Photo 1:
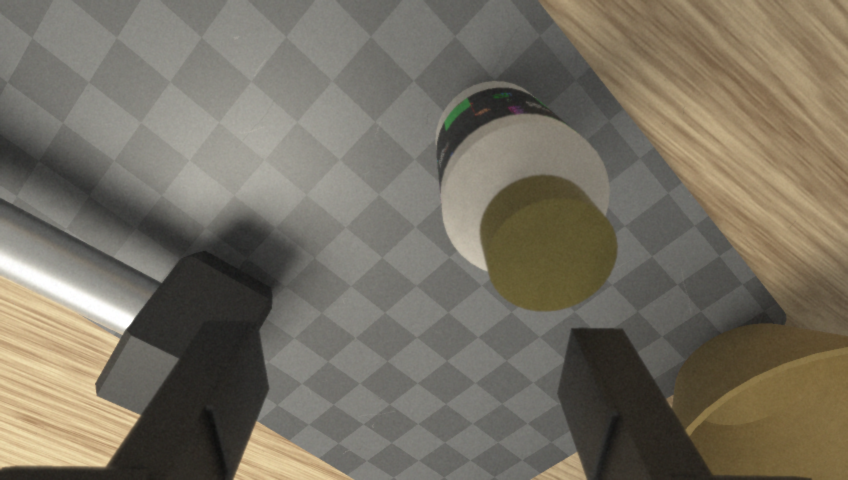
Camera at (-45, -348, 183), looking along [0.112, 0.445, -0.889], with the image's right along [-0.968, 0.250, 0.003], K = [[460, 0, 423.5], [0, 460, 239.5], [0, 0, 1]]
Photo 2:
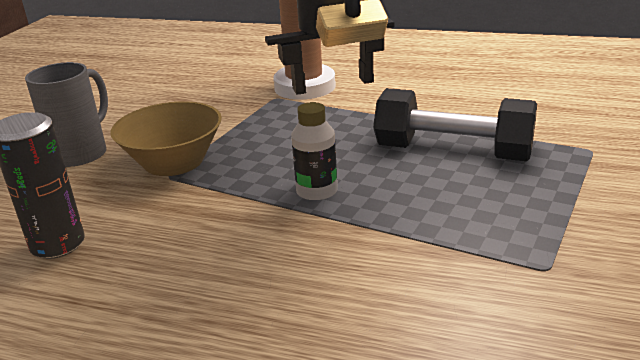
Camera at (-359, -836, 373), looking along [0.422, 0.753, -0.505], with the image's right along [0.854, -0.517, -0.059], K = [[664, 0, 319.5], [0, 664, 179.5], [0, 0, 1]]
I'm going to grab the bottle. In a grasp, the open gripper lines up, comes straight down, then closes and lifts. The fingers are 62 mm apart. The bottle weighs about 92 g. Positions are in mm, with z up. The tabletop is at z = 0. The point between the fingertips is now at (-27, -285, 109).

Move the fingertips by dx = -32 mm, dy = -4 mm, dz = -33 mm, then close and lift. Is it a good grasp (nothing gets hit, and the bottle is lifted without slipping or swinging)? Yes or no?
Yes

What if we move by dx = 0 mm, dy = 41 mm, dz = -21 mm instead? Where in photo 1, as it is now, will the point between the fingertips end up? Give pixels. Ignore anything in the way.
(452, 414)

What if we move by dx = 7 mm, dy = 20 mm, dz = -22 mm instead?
(411, 363)
